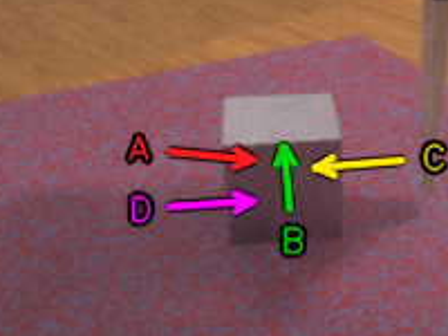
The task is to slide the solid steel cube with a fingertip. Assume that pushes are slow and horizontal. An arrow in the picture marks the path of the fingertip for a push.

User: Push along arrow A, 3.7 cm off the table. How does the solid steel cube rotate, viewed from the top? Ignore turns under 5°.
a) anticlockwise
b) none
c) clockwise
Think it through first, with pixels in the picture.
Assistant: The push goes from (170, 151) to (252, 159).
In the picture, it goes mostly right.
The center of mass is at (282, 166). Projected to the push's height, it's at (281, 134).
The push's line passes below the center of mass.
Pushing right, below the center of mass, turns it counterclockwise.
Answer: a
